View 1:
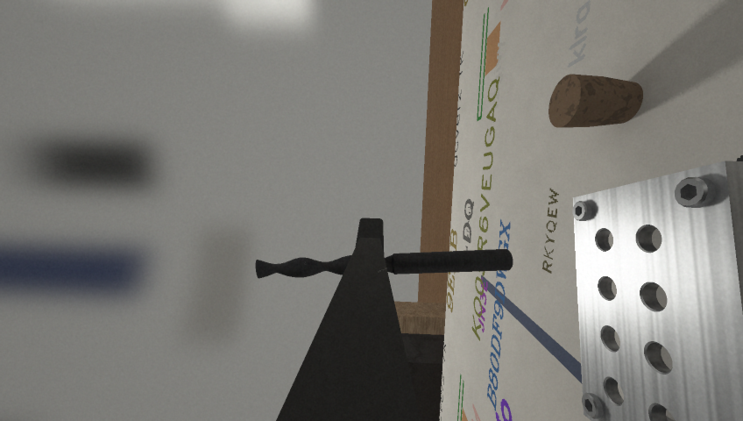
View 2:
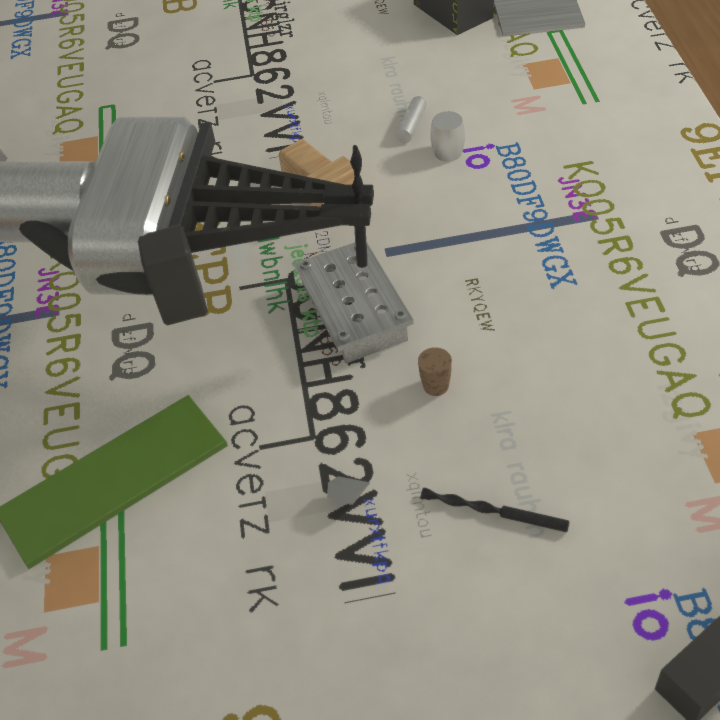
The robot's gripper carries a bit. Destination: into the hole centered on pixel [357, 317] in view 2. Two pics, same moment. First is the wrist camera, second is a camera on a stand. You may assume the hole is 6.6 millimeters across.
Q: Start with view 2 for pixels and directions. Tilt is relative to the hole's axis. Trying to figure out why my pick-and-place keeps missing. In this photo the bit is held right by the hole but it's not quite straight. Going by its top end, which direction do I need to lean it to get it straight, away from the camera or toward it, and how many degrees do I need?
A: Toward the camera, 5°
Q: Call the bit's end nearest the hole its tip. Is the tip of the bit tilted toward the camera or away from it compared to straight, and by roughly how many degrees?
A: Toward the camera, 5°
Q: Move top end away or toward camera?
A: toward
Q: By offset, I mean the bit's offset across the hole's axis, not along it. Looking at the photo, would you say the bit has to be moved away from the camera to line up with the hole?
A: No
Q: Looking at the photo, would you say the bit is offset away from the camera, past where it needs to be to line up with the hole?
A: Yes
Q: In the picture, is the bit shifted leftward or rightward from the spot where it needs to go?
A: It's shifted rightward.
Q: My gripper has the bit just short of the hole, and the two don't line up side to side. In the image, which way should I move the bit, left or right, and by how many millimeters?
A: Left, 6 mm
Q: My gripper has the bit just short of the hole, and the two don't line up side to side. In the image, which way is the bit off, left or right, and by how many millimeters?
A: Right, 6 mm
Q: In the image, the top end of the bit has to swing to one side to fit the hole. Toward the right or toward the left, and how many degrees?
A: Toward the left, 3°
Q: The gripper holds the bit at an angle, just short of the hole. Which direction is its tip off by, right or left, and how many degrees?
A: Left, 3 degrees
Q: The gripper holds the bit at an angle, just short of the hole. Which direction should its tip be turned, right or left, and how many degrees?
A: Right, 3 degrees
